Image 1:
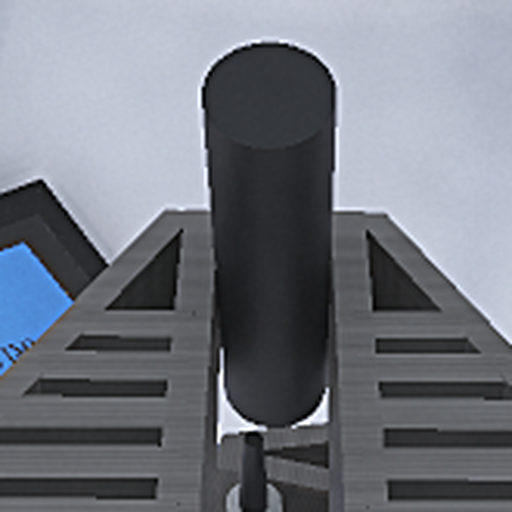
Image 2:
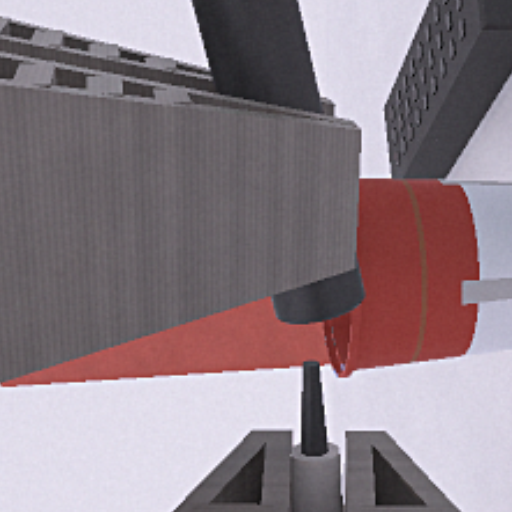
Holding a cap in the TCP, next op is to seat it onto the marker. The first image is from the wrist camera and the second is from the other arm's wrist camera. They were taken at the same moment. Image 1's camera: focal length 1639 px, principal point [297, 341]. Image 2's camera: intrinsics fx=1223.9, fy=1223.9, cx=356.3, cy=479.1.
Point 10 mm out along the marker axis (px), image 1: [253, 368]
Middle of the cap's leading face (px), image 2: [321, 307]
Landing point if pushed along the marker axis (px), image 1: [274, 430]
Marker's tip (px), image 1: [253, 438]
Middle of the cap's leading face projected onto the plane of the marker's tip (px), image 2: [323, 369]
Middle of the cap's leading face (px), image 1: [275, 384]
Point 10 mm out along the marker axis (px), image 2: [306, 270]
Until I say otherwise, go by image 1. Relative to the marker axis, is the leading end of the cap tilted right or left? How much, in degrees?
Right, 1°
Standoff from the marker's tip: 6.7 mm
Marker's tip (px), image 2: [310, 363]
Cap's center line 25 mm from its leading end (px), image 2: [258, 54]
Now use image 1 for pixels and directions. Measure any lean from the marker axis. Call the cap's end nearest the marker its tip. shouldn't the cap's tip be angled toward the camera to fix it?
yes
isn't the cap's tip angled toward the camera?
no
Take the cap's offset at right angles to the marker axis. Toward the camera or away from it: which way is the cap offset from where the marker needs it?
Away
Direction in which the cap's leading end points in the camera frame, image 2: [0.22, 0.87, 0.45]
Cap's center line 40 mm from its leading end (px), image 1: [269, 105]
